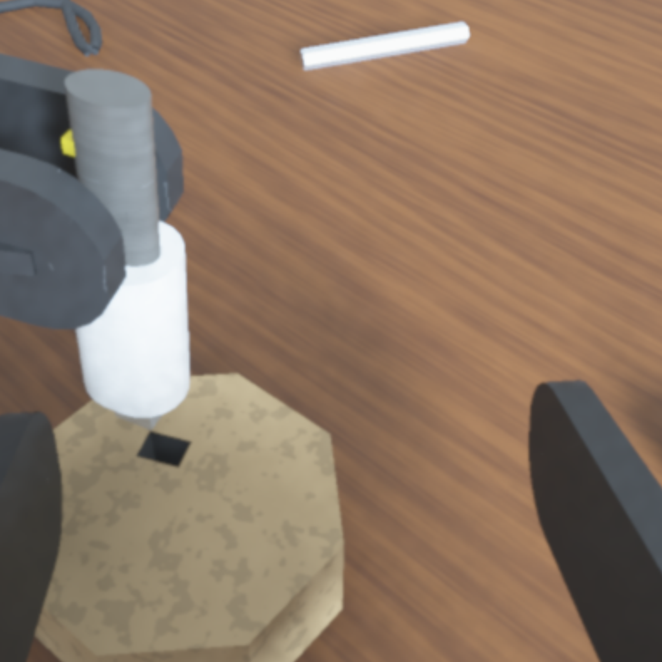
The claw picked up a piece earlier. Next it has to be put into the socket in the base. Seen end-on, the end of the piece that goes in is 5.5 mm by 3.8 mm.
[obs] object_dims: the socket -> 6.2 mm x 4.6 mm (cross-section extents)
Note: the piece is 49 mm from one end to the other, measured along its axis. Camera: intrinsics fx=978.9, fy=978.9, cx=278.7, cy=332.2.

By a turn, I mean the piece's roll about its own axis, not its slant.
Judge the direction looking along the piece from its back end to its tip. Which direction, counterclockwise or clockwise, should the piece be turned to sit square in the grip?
Counterclockwise
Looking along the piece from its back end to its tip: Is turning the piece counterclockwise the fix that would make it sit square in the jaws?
Yes
